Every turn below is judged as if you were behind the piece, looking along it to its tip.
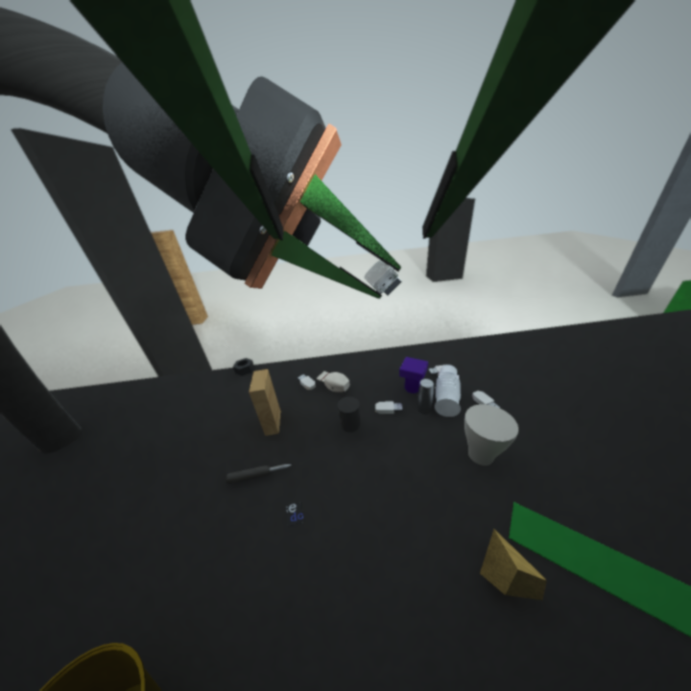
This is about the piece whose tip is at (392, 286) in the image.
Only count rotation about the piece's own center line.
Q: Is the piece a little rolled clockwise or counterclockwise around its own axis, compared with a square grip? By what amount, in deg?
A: 9 degrees counterclockwise
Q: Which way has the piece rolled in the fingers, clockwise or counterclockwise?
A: counterclockwise
